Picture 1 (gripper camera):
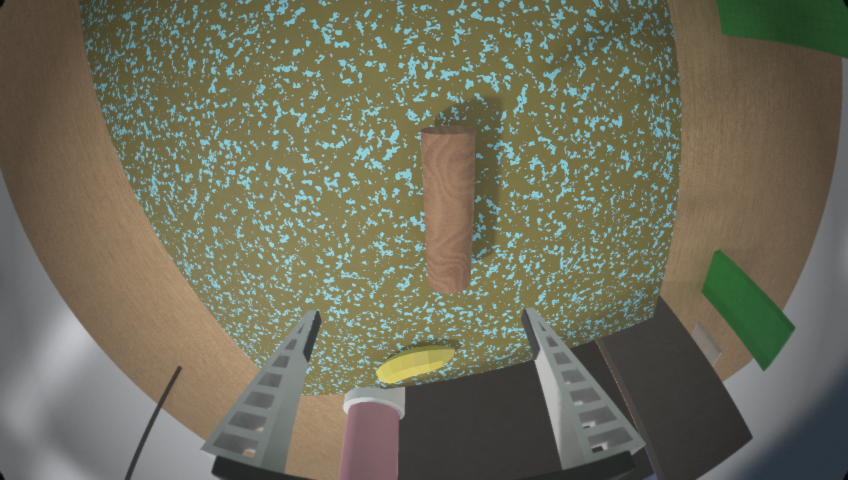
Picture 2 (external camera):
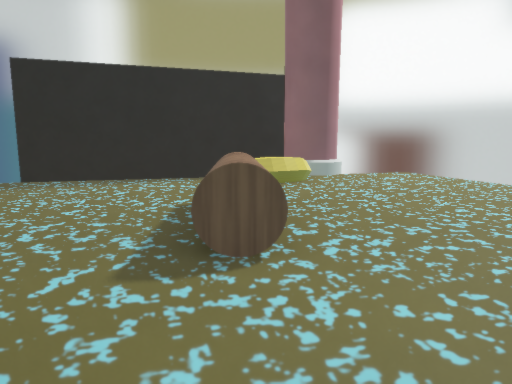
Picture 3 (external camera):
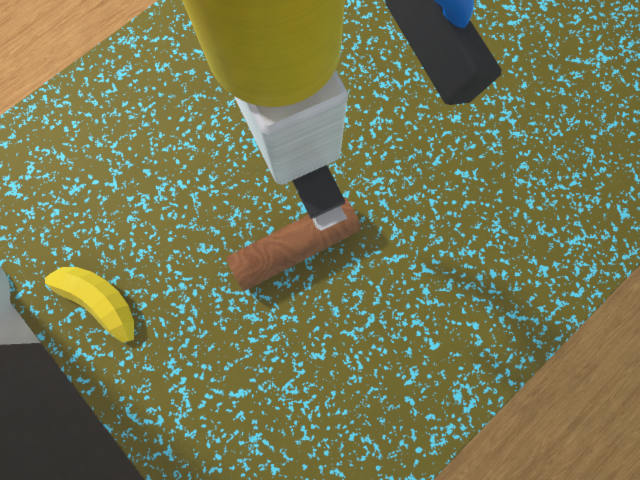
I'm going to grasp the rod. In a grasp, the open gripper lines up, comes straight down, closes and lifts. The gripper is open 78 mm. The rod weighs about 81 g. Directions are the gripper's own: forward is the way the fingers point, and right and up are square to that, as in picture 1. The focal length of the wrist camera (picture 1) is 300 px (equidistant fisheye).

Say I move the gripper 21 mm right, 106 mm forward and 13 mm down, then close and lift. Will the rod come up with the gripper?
No

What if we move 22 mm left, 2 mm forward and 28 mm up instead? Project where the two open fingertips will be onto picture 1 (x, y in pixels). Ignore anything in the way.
(252, 251) and (472, 250)

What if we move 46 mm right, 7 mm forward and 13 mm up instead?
(438, 277) and (618, 269)

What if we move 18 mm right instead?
(366, 317) and (563, 310)

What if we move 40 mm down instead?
(339, 373) and (504, 371)
